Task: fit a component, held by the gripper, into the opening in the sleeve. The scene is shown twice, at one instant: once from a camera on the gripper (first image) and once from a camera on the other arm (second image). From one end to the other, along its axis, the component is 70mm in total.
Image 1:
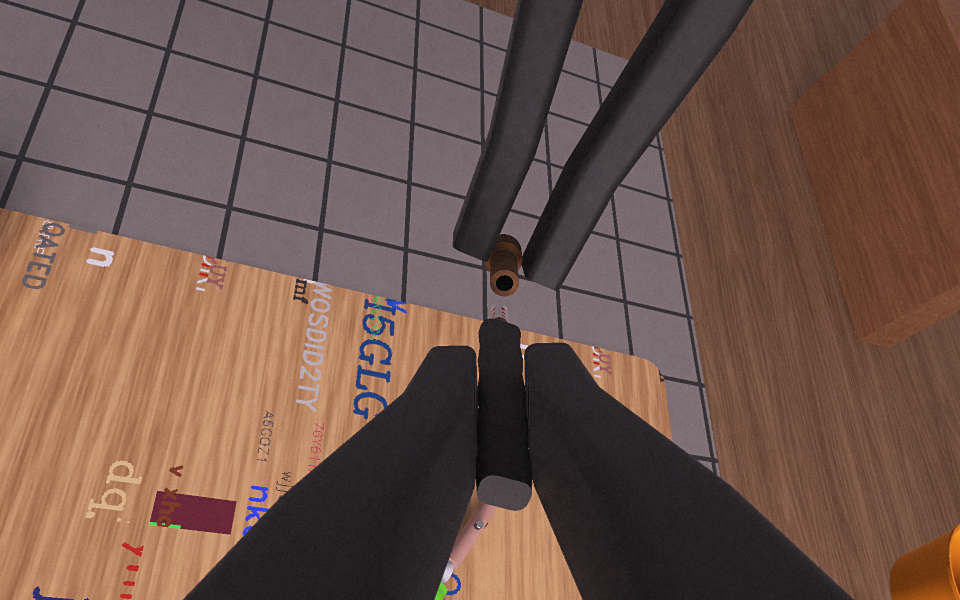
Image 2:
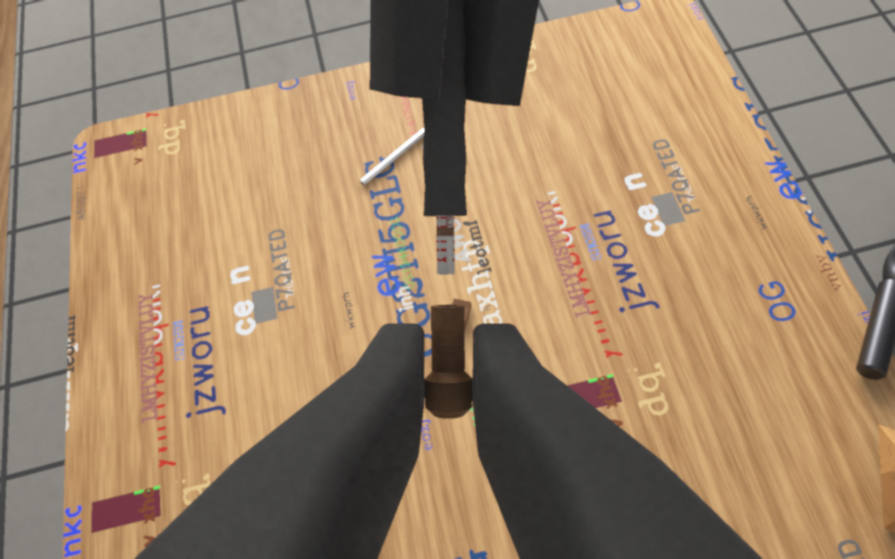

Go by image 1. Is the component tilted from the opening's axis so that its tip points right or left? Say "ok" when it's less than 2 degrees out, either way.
ok
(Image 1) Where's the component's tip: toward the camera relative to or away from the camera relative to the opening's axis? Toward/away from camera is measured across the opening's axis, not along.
Away
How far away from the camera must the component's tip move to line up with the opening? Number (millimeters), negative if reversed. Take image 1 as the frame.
-4
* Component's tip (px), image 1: x=498, y=309
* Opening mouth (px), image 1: x=504, y=283
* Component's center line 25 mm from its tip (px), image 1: x=500, y=358
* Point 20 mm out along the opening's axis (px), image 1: x=506, y=318
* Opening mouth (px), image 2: x=447, y=305
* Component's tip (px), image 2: x=445, y=274
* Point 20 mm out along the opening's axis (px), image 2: x=446, y=213
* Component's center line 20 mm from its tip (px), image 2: x=444, y=184
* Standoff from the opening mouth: 7 mm
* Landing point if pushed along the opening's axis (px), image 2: x=446, y=304
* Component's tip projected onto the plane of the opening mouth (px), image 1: x=498, y=298
